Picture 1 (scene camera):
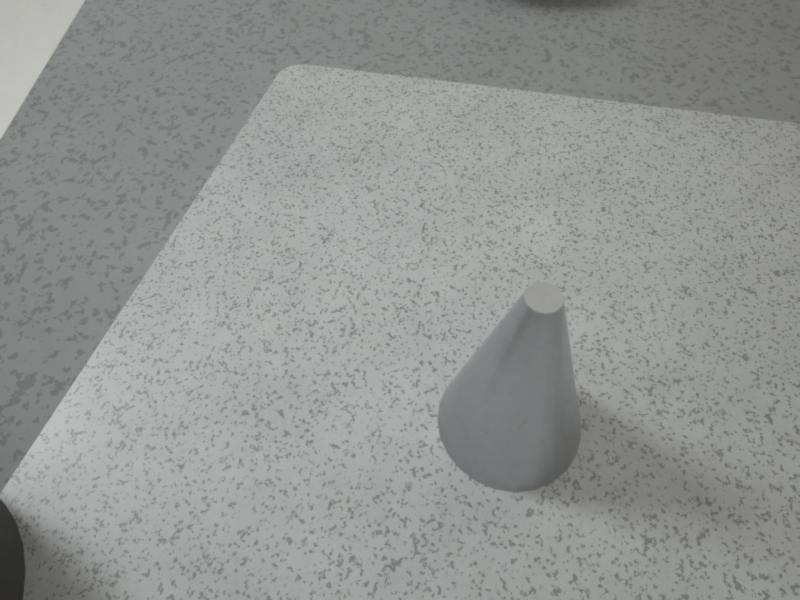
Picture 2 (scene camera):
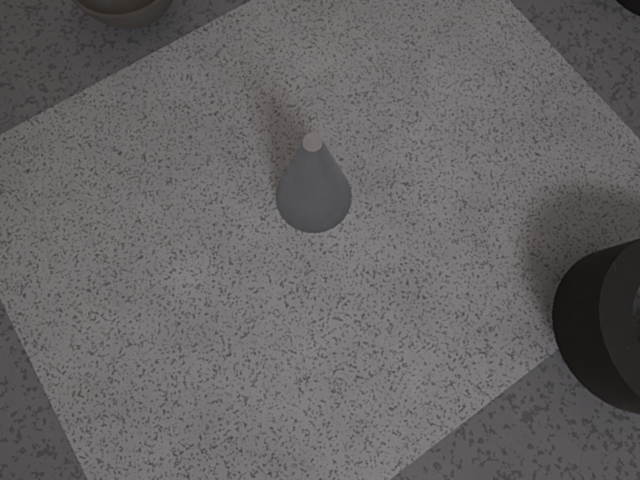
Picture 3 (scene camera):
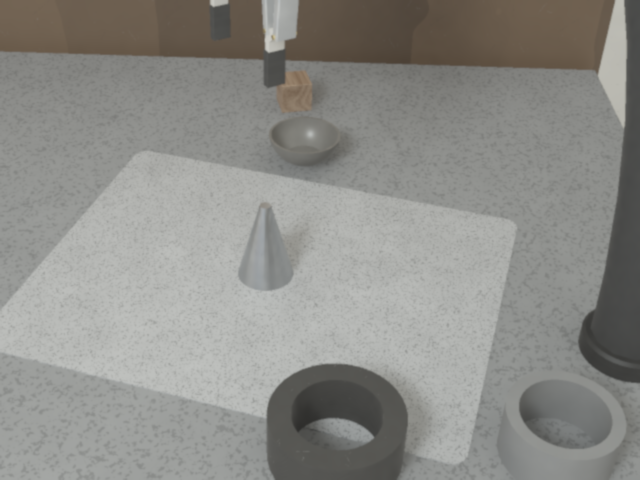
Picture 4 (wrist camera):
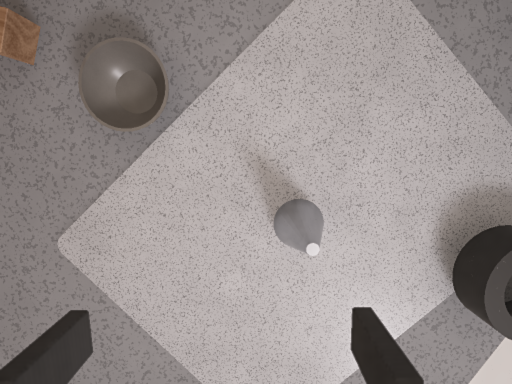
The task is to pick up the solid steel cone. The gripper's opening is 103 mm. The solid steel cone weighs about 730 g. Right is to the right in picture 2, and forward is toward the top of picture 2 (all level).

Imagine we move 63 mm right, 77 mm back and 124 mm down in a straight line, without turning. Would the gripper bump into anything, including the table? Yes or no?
No
